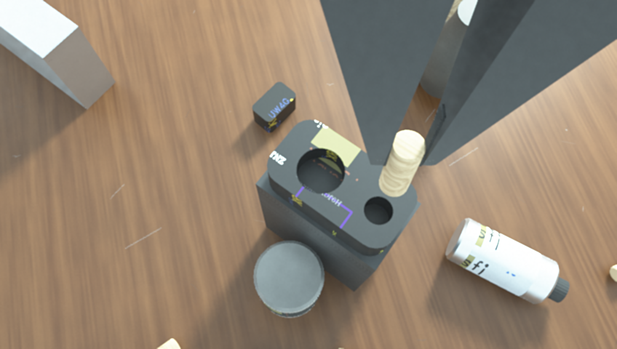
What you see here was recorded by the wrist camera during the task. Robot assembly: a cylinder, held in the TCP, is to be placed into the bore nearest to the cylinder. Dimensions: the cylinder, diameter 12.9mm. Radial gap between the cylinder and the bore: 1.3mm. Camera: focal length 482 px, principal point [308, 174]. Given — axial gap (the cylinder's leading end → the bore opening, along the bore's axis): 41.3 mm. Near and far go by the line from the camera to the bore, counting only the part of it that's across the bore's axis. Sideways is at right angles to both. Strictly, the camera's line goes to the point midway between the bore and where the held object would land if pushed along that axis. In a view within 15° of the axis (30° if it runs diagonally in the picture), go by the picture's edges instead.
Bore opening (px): [378, 210]
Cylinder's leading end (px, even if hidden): [393, 183]
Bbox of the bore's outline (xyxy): [363, 196, 393, 224]
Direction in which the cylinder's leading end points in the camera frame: [0.01, 0.39, 0.92]
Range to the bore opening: 25.5 cm
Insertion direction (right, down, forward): [-0.02, 0.34, 0.94]
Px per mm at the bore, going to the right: 1.9
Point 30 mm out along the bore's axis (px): [388, 193]
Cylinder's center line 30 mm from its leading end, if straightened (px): [408, 158]
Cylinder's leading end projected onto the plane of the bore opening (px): [378, 209]
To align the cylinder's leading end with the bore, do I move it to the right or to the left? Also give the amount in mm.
Right, 0.4 mm
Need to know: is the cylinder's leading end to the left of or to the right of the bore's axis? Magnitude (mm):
Left, 0.4 mm
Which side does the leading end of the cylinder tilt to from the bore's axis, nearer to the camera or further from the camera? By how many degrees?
Nearer, 2°
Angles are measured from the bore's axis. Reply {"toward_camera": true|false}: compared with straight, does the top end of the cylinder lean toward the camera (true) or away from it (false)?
{"toward_camera": false}
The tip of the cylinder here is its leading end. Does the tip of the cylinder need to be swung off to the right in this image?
No.
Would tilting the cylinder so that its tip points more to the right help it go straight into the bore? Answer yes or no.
no
